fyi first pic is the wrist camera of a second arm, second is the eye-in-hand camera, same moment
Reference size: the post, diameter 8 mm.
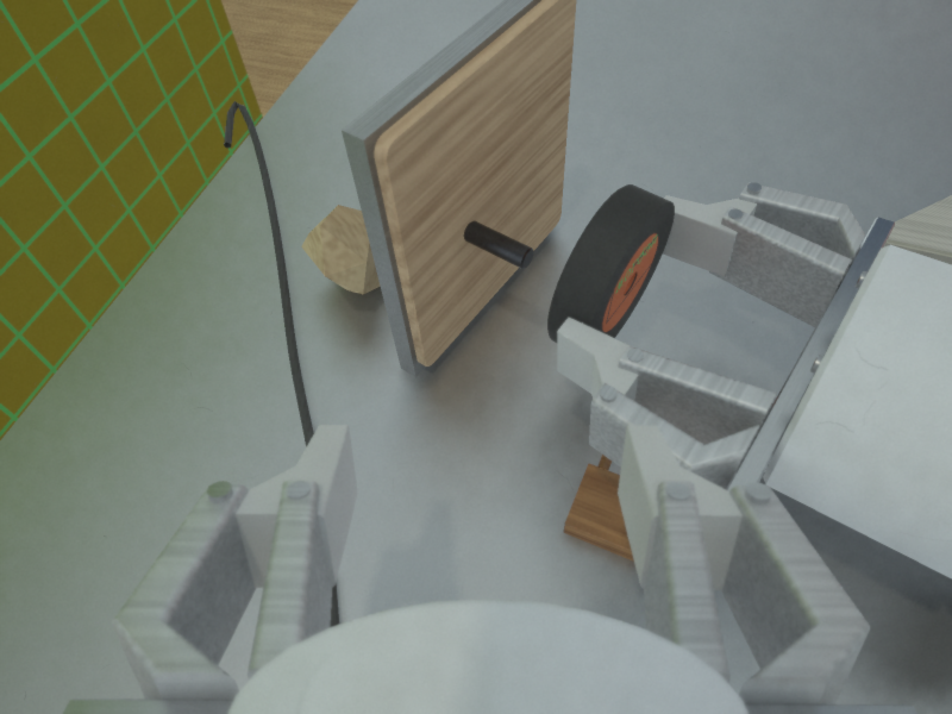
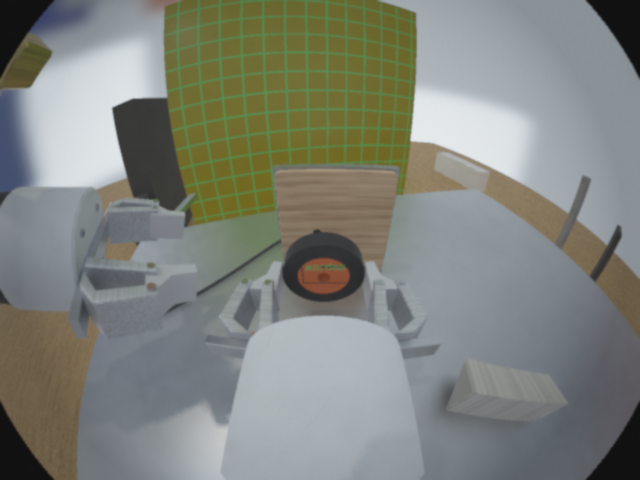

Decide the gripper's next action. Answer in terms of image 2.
Tilt the grasped part's tail end 2° nearer to the camera, pivoting on its leading end. Move the grasped part 6 mm to the left and 5 mm further from the camera. Then guide it straight on.
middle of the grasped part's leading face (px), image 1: (592, 264)
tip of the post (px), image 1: (528, 259)
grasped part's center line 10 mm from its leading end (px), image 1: (618, 277)
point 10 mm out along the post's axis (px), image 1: (552, 270)
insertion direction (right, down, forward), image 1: [-0.81, -0.46, 0.37]
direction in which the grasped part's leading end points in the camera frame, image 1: [-0.81, -0.48, 0.34]
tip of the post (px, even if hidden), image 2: (316, 249)
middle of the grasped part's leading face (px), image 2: (323, 263)
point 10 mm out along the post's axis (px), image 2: (316, 257)
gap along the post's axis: 21 mm
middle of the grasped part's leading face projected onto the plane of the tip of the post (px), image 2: (323, 245)
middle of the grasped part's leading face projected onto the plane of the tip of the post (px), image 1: (538, 239)
